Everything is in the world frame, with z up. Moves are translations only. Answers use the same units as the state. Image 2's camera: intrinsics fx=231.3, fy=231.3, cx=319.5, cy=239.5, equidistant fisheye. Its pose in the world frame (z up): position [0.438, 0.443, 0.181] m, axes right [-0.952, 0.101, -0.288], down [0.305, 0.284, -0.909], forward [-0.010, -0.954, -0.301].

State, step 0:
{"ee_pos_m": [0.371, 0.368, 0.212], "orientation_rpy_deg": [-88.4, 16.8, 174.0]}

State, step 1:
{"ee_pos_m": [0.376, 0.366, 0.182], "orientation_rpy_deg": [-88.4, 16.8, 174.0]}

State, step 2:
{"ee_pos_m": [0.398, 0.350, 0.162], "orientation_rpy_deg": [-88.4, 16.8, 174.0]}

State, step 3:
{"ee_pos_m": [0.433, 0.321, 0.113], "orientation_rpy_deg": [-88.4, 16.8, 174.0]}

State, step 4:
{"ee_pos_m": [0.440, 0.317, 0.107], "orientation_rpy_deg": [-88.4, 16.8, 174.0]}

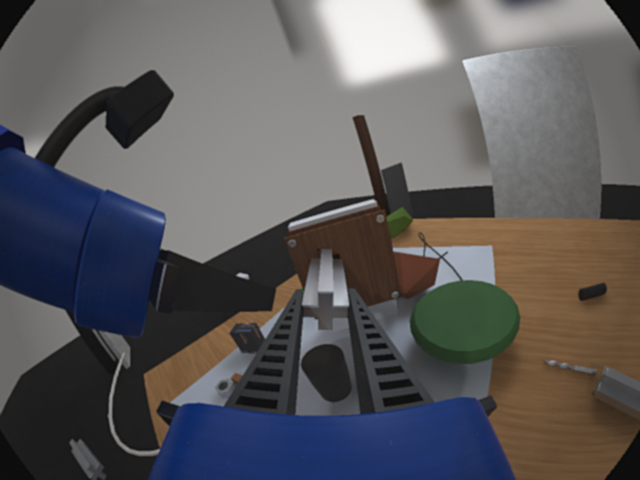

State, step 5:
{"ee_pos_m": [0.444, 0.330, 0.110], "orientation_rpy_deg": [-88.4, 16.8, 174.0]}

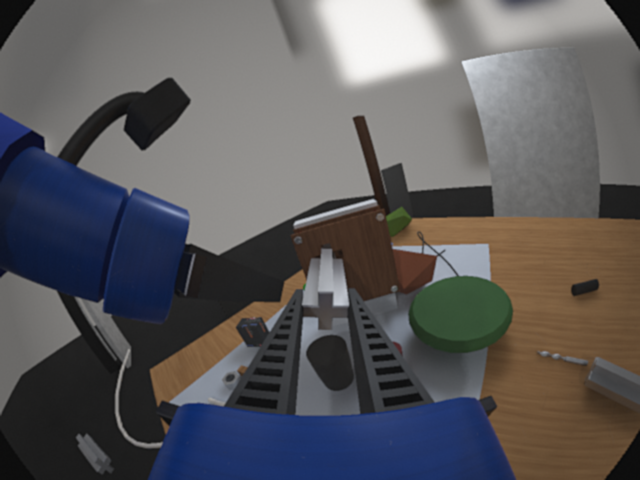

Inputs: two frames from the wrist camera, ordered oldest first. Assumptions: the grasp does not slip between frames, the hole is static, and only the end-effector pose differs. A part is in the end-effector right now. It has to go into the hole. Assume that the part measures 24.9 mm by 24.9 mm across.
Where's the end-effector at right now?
[0.444, 0.330, 0.110]
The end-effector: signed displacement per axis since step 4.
[0.004, 0.013, 0.003]
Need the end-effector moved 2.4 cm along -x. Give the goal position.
[0.420, 0.330, 0.110]
